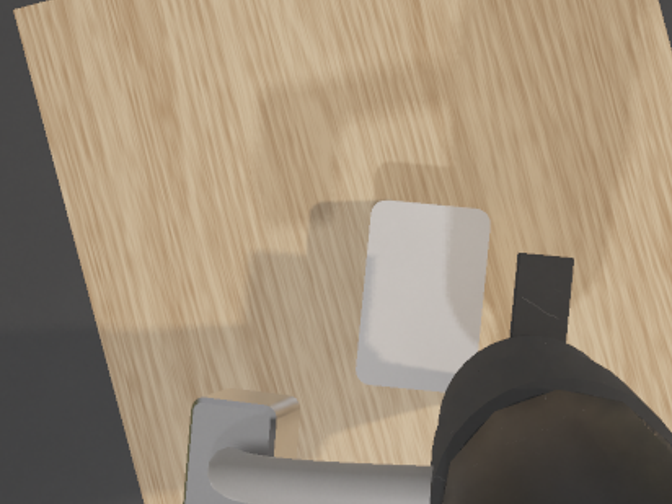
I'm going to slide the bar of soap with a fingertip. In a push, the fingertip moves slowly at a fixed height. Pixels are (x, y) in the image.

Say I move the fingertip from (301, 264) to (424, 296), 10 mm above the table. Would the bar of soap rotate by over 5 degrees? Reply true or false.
false
